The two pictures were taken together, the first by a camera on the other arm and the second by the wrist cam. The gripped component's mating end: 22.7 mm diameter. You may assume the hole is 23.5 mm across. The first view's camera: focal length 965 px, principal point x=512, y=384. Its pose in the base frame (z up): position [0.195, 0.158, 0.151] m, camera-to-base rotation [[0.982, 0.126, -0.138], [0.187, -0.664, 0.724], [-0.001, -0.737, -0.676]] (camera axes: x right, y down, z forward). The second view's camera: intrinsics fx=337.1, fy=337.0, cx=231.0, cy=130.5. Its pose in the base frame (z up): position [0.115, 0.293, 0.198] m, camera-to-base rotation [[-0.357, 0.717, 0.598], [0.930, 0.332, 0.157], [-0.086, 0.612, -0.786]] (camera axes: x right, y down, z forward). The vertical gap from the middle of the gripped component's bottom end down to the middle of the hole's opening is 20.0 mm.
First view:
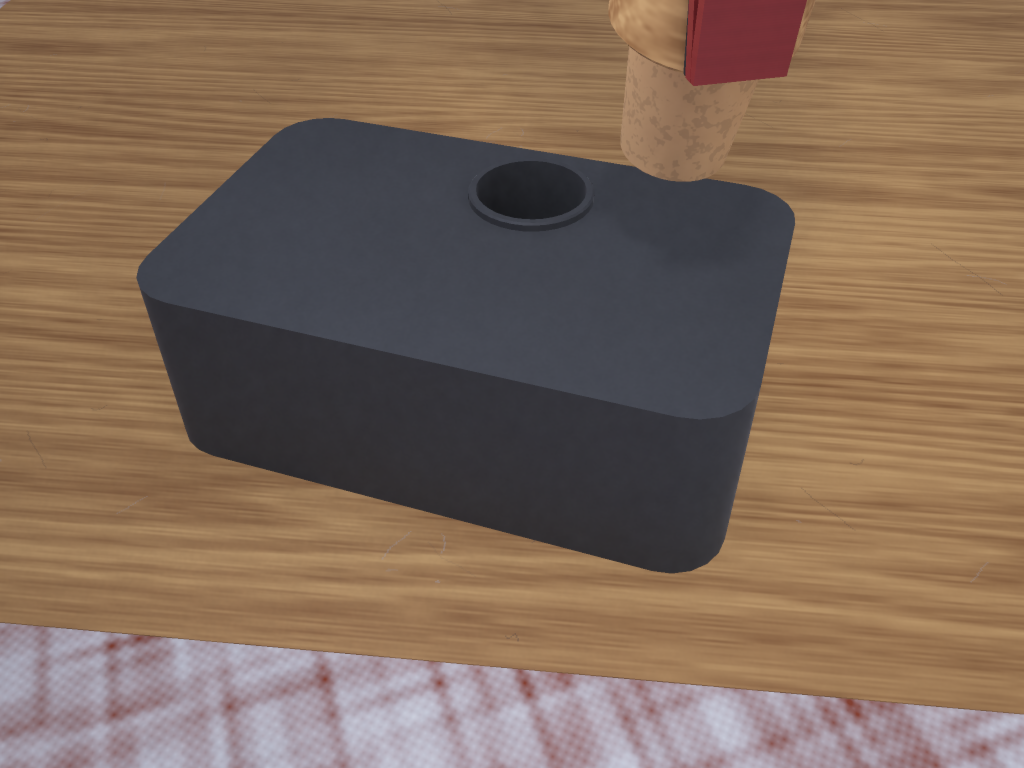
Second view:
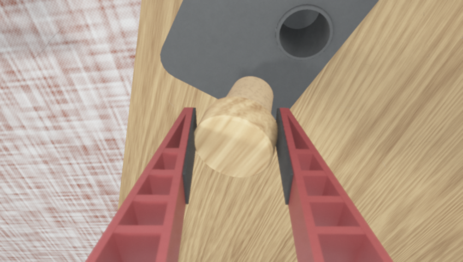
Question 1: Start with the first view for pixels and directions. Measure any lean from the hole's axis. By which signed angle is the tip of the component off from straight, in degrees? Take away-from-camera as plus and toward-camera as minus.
+8°
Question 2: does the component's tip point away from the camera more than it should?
yes
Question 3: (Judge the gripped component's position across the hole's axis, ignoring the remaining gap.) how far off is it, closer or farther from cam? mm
closer, 16.0 mm
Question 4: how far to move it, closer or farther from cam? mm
farther, 16.0 mm
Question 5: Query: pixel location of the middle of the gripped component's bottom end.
x=673, y=146
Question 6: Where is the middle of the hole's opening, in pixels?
x=531, y=188
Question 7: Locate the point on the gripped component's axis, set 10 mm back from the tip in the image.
x=684, y=100
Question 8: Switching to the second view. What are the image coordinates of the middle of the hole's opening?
x=304, y=34
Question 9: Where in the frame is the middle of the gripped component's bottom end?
x=252, y=94
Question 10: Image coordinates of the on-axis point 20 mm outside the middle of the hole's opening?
x=308, y=52
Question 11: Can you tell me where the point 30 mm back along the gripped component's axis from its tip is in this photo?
x=237, y=135
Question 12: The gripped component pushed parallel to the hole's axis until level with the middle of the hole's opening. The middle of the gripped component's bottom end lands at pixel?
x=253, y=74
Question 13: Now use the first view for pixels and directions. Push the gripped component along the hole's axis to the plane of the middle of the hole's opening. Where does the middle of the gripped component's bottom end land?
x=661, y=238
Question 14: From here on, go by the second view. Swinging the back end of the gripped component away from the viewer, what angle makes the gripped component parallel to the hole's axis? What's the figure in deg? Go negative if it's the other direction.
-1
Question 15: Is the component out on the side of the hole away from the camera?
Yes
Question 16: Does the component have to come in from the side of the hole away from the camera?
Yes
